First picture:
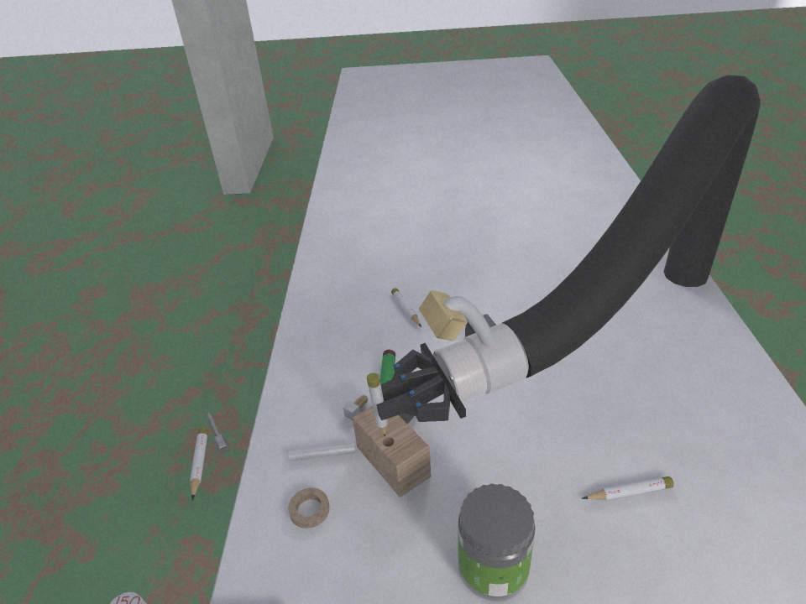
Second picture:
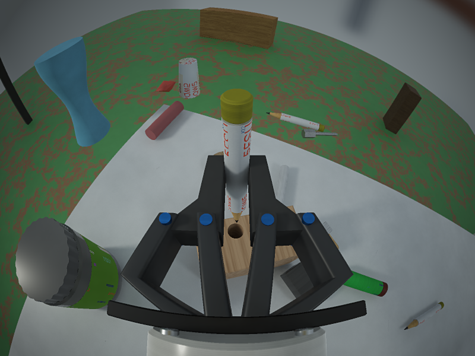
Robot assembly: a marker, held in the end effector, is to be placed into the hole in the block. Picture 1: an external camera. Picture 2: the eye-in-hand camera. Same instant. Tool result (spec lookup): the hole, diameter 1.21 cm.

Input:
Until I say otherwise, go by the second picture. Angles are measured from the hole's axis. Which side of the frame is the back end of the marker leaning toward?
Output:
Left
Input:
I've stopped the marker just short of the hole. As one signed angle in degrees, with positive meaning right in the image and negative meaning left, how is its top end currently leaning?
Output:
-6°
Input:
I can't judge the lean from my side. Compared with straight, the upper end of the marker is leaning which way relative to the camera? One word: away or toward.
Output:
away
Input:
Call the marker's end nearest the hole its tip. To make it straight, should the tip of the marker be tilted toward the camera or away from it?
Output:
The tip should be tilted 3° away from the camera.
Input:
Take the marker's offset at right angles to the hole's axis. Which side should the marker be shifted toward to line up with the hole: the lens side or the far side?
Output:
the lens side
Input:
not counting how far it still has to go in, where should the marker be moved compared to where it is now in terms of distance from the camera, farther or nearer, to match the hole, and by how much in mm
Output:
nearer, 2.9 mm
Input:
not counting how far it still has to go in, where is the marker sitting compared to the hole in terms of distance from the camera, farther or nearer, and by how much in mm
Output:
farther, 2.9 mm
